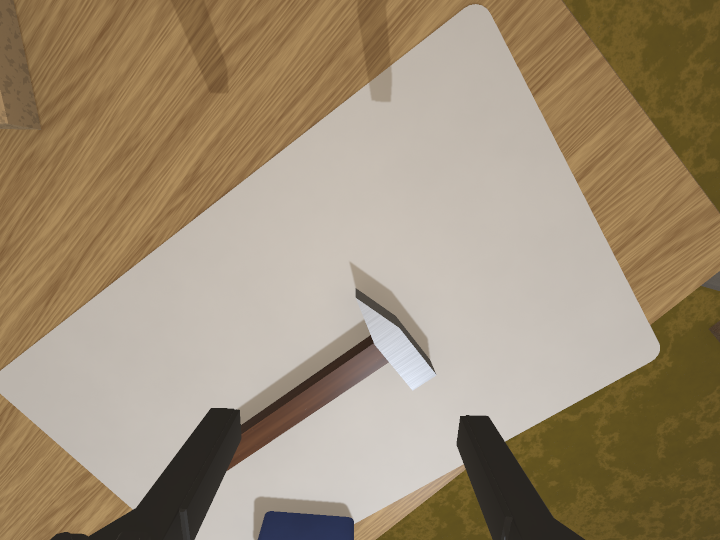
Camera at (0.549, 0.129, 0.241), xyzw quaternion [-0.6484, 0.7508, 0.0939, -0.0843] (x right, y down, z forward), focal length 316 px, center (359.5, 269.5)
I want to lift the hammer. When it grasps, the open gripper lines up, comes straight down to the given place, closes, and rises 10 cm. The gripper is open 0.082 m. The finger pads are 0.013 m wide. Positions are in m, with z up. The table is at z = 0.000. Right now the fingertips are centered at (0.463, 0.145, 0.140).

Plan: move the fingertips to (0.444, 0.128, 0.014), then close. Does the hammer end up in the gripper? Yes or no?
Yes

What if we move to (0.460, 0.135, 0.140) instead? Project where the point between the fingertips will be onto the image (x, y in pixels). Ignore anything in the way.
(376, 430)

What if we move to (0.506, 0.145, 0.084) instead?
(339, 278)

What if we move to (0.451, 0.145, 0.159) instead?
(353, 498)

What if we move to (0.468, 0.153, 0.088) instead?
(334, 348)

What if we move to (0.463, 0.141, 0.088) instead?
(358, 355)

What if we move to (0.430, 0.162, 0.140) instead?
(319, 499)

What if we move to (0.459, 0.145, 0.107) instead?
(353, 384)

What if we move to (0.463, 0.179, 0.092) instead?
(289, 368)
